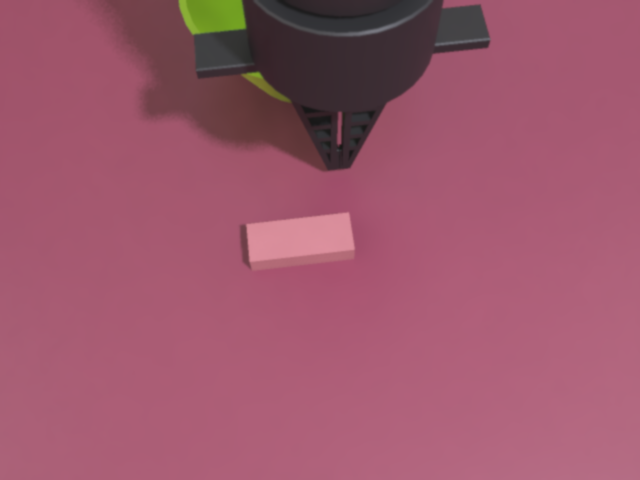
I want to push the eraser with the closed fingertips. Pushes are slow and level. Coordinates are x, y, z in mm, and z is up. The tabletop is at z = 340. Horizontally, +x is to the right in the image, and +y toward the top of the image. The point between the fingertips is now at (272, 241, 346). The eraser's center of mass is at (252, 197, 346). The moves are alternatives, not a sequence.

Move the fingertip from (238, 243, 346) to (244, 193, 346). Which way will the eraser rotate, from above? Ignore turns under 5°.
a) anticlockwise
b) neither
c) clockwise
a

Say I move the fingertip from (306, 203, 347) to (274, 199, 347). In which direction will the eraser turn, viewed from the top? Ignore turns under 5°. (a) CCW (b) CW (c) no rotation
c

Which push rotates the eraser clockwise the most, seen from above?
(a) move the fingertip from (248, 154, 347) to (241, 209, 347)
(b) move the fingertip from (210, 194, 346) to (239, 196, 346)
(a)

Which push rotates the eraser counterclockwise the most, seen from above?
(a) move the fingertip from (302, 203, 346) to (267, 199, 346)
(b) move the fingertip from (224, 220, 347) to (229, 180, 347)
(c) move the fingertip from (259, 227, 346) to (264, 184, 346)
(b)

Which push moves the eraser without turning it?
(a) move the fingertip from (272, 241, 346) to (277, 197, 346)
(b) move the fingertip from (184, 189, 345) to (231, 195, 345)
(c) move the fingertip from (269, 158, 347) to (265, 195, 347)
(b)

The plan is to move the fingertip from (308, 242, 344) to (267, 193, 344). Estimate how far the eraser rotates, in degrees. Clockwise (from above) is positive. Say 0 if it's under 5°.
20
